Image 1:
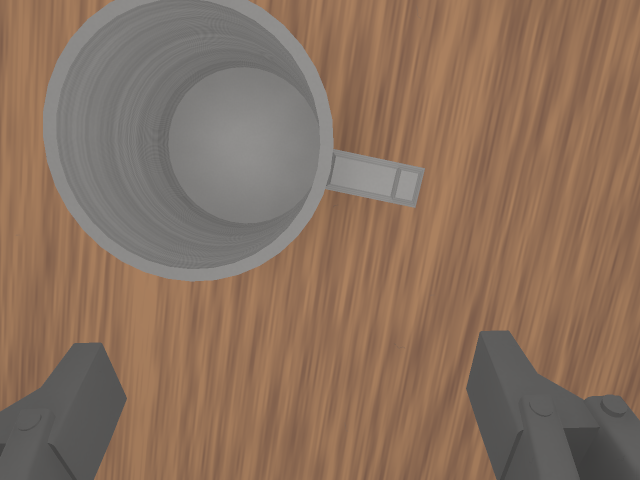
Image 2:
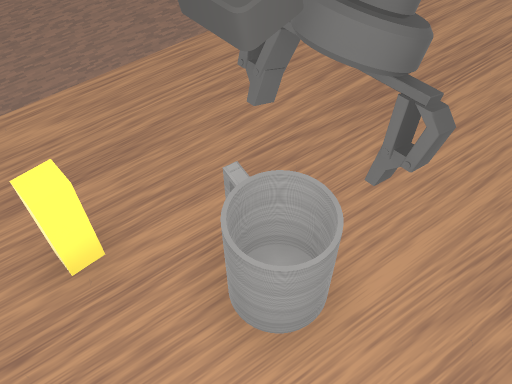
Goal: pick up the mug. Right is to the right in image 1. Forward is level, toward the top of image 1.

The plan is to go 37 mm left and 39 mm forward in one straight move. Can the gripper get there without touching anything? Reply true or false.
true
